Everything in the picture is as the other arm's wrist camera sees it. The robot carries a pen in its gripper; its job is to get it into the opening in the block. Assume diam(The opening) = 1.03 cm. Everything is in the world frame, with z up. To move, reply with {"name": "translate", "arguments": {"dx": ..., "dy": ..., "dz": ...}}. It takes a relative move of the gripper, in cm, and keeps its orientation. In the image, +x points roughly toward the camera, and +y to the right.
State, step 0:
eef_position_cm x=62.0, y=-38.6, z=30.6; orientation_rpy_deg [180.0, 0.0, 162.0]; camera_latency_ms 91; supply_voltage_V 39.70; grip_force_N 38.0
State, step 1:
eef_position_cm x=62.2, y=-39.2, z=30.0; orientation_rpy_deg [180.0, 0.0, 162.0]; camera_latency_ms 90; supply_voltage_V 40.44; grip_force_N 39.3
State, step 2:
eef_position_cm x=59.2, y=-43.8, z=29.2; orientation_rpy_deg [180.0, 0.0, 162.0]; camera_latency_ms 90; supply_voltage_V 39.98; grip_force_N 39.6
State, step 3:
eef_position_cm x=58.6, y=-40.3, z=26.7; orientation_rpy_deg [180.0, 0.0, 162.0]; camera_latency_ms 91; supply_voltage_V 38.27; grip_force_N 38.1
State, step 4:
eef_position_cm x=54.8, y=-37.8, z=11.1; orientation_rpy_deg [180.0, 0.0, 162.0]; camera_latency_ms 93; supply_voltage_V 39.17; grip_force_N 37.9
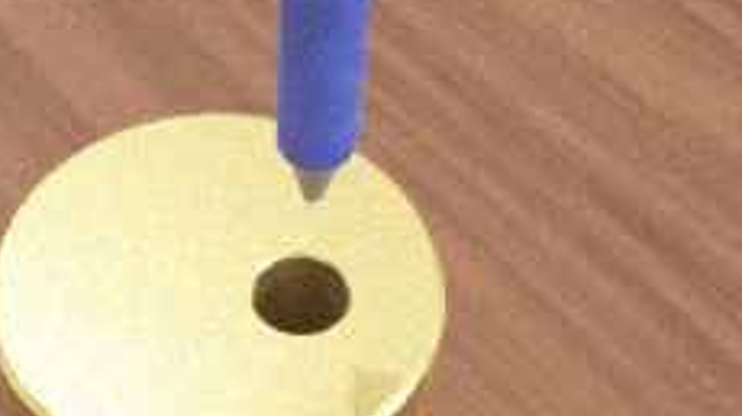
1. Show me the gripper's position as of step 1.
x=62.2, y=-39.2, z=30.0

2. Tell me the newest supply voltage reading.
39.17 V

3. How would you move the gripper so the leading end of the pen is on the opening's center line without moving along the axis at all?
{"name": "translate", "arguments": {"dx": -0.2, "dy": -0.1, "dz": 0.0}}
